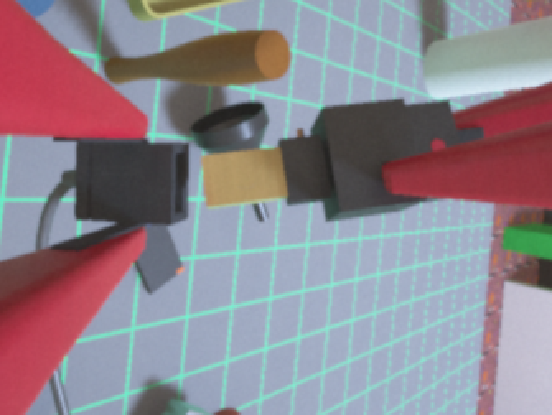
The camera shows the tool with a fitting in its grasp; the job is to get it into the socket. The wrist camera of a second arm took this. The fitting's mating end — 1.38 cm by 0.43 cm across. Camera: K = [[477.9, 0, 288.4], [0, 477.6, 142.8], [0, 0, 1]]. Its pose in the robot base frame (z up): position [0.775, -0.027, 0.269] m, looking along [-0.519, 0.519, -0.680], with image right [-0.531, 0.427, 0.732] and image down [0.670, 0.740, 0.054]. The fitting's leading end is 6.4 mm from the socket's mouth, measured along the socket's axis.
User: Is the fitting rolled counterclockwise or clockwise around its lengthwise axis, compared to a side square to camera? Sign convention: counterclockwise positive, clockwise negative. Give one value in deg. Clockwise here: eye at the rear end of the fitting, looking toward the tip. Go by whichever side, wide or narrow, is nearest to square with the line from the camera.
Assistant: -12
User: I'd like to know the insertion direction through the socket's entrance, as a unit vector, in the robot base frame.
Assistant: [0.42, -0.35, -0.84]
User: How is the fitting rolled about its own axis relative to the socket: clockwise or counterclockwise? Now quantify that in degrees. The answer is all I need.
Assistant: Clockwise, 15 degrees
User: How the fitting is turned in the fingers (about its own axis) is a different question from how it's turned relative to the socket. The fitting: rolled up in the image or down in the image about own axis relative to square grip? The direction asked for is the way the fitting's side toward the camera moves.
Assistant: Up
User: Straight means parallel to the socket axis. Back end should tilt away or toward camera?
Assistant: toward
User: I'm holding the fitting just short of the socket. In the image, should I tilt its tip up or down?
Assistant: Up
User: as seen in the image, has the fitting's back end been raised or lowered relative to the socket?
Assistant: it's been raised.
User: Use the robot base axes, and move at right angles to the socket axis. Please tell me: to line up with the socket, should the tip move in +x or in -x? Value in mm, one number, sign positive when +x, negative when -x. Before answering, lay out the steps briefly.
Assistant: Move down in the image ≈ 0.1 mm, along [0.73, 0.67, 0.09]
Move away from the camera ≈ -0.2 mm, along [-0.53, 0.65, -0.54]
x: 0.1 × 0.73 + -0.2 × -0.53 = 0.2 mm
So: 0.2
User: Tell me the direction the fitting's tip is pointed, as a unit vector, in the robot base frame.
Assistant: [0.68, -0.41, -0.61]
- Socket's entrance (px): (180, 182)
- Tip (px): (203, 182)
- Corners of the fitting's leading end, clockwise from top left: (200, 157), (201, 160), (206, 208), (206, 206)
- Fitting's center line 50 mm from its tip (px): (383, 159)
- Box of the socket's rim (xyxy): [175, 152, 185, 213]
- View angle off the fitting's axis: 88 degrees
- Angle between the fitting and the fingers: 17 degrees
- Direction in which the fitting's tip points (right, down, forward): [-0.98, 0.12, -0.14]
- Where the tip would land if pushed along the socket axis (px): (181, 181)
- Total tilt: 20 degrees
